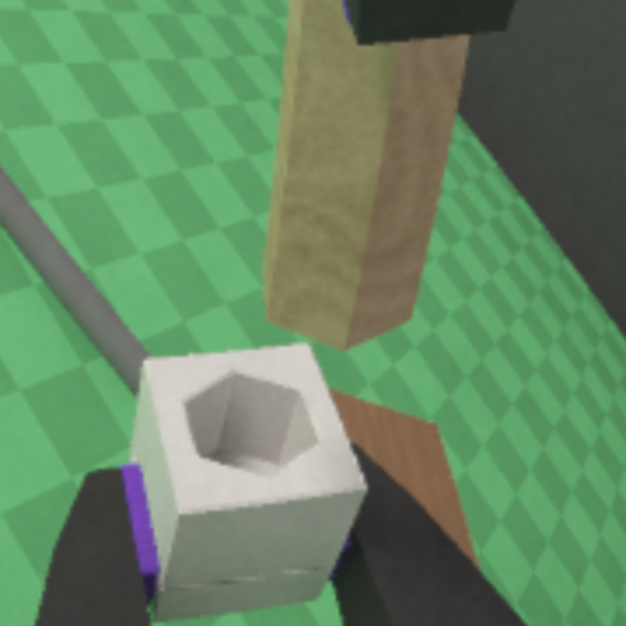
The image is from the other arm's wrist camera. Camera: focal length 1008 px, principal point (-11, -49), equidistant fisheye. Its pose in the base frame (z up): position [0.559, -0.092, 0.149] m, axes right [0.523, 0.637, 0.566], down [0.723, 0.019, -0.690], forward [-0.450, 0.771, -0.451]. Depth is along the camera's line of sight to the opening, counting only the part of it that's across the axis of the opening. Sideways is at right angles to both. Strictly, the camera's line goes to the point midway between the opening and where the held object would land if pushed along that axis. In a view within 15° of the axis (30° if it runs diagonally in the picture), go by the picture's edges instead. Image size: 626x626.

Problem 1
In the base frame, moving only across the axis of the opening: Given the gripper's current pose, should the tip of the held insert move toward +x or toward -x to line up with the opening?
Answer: -x

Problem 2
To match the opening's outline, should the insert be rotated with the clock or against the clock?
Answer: against

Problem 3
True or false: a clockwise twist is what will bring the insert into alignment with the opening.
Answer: False

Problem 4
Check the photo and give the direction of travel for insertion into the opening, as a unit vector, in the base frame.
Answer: [0.49, 0.32, -0.81]

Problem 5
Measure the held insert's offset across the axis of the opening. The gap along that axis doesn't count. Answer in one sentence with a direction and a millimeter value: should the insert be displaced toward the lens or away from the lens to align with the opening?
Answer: It should be displaced 5.0 mm away from the lens.

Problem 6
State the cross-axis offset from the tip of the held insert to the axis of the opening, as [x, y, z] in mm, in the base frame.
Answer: [-5.8, 3.1, -2.3]

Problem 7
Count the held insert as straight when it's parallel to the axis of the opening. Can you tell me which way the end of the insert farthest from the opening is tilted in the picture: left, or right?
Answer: Left

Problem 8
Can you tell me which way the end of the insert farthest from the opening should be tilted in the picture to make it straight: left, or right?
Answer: Right
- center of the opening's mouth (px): (251, 420)
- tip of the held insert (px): (335, 294)
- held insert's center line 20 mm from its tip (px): (366, 97)
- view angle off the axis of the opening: 42°
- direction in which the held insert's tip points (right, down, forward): [0.05, 0.93, 0.37]
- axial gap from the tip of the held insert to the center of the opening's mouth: 24.4 mm
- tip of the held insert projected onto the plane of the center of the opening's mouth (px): (286, 465)
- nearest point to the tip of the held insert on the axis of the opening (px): (291, 249)
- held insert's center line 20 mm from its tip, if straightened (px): (380, 100)
